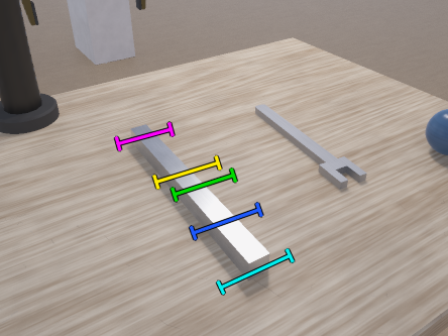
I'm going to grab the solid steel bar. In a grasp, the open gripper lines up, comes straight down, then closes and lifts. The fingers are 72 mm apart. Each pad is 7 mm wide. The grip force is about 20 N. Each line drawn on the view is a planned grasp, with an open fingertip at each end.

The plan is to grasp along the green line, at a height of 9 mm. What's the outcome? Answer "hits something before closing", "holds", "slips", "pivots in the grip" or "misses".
holds
